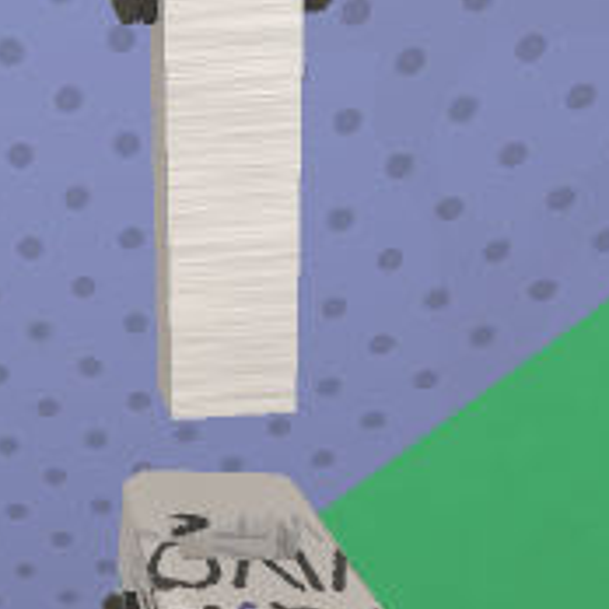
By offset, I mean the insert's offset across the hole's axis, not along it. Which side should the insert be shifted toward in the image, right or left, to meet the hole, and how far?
Right, 2.9 mm

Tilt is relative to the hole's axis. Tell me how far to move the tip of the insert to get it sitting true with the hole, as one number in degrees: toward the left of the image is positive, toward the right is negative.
5°

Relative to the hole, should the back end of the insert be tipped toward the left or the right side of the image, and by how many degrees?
Toward the right side, 5 degrees
